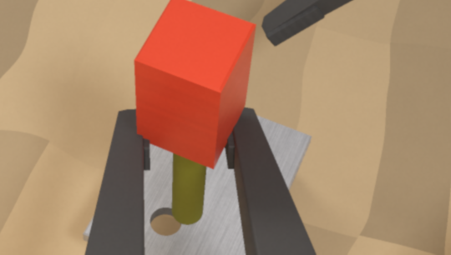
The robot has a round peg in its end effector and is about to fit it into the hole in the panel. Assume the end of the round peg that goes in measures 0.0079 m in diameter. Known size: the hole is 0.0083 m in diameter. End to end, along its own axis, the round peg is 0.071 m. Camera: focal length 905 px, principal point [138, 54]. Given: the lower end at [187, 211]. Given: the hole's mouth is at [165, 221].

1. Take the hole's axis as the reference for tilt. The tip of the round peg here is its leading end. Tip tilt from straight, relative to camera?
2.7° away from the camera.

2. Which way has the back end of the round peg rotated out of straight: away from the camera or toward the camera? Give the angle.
Toward the camera, 2.7°

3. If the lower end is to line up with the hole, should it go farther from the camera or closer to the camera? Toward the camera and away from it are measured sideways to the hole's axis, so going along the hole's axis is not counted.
farther
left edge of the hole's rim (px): [150, 220]
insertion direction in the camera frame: [0.00, 0.63, 0.78]
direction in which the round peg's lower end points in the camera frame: [0.02, 0.59, 0.80]
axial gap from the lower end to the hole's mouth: 7.8 mm
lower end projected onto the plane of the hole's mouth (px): [185, 226]
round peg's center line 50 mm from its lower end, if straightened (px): [198, 93]
